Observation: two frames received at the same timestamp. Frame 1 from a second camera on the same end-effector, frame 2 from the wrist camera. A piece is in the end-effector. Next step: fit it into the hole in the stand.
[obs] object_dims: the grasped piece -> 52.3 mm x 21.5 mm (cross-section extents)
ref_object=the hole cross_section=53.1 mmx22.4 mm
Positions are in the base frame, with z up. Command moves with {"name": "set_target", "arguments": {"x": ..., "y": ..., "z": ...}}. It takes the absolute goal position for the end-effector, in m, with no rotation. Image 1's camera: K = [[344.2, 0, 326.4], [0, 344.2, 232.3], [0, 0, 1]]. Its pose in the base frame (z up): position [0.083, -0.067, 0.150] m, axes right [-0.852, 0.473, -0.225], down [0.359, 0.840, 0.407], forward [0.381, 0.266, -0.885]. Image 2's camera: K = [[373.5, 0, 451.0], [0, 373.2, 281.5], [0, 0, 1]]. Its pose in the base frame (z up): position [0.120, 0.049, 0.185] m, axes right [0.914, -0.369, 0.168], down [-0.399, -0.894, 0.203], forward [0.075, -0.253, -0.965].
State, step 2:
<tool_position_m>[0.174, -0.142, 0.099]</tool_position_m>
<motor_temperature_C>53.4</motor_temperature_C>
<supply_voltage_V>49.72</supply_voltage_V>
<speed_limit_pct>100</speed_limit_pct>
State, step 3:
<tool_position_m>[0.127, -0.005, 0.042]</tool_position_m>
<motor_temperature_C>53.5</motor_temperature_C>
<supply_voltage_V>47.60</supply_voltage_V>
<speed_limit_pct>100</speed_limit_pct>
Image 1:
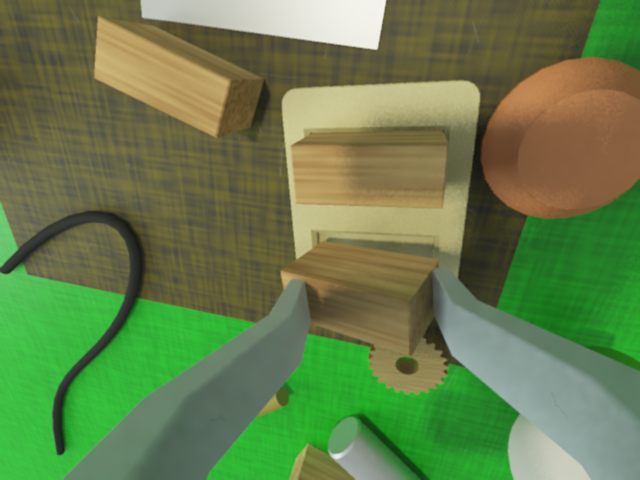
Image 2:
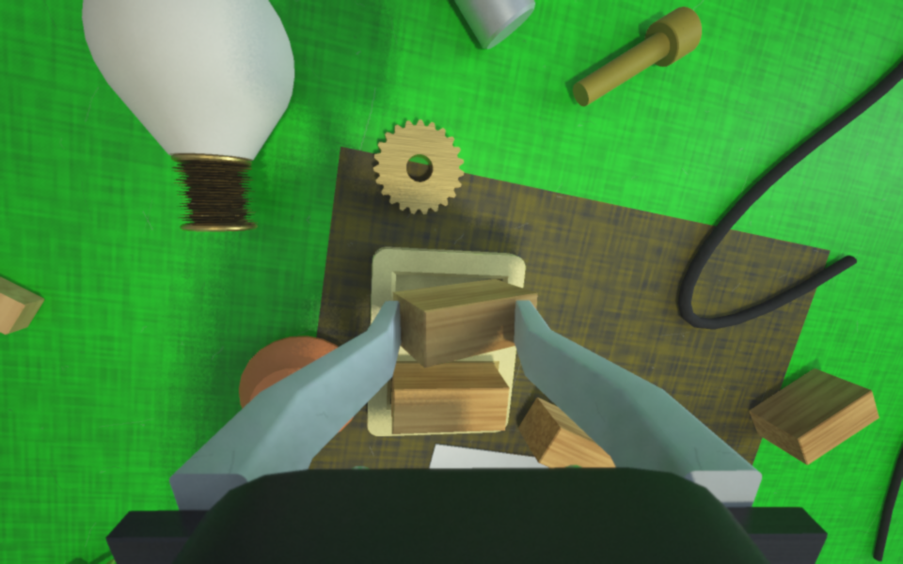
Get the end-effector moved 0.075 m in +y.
{"name": "set_target", "arguments": {"x": 0.127, "y": 0.070, "z": 0.042}}
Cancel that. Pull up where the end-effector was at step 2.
[0.174, -0.142, 0.099]
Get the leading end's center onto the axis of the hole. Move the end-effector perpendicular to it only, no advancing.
{"name": "set_target", "arguments": {"x": 0.130, "y": -0.006, "z": 0.042}}
